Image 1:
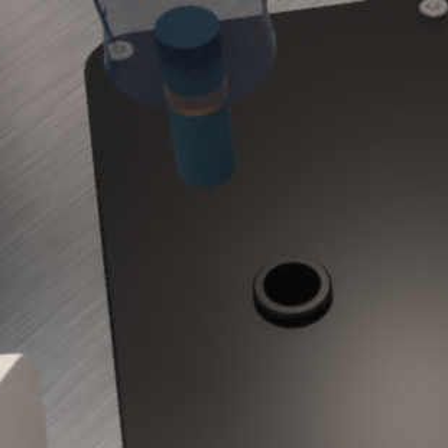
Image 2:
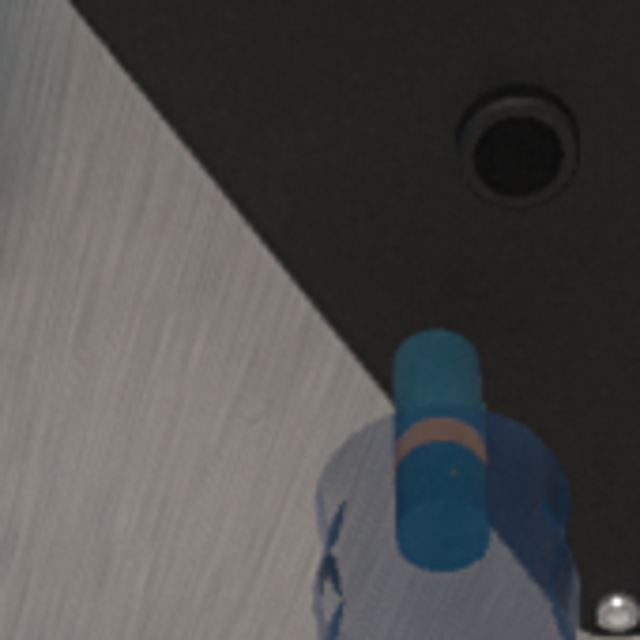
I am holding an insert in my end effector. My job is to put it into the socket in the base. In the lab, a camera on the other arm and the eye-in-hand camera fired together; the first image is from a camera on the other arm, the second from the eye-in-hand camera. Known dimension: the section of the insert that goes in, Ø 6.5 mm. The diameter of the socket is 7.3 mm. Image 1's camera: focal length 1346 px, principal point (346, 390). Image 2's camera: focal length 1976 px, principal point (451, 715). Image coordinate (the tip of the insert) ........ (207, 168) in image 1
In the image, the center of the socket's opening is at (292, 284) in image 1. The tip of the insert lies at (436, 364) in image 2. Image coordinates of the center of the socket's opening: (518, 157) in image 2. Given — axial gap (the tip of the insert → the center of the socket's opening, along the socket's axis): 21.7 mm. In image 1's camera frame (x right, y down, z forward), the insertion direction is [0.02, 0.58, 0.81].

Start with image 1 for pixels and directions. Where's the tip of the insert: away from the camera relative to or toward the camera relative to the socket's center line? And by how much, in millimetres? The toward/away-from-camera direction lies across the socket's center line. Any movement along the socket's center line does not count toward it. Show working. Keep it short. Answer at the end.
Image 1: leading end at (207, 168), socket at (292, 284)
Image 2: leading end at (436, 364), socket at (518, 157)
Let g be the gap along the axis, d the offset away from image 1's camera, and s the offset to the right in image 1
s ≈ -8.3 mm
In image 1 it looks 13.5 mm out along the axis: 0.65 g + 0.76 d + 0.03 s = 13.5
In image 2 it looks 13.9 mm out along the axis: 0.51 g - 0.8 d - 0.32 s = 13.9
Solving: g = 21.5 mm, d = -0.3 mm
Answer: toward, 0.3 mm
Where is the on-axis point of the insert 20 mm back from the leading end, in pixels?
(186, 21)
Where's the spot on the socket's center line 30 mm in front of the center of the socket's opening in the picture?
(276, 100)
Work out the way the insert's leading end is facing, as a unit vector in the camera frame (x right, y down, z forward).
[0.02, 0.58, 0.81]
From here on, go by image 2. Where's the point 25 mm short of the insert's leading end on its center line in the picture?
(445, 593)
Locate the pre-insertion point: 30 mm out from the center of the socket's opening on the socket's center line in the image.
(540, 383)
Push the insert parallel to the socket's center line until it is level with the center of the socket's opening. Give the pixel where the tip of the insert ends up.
(430, 205)
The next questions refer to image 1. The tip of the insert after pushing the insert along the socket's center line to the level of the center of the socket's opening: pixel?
(225, 293)
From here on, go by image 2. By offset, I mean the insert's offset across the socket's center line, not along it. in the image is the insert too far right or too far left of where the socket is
too far left
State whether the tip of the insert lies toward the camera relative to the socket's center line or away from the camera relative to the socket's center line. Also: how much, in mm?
away, 3.8 mm
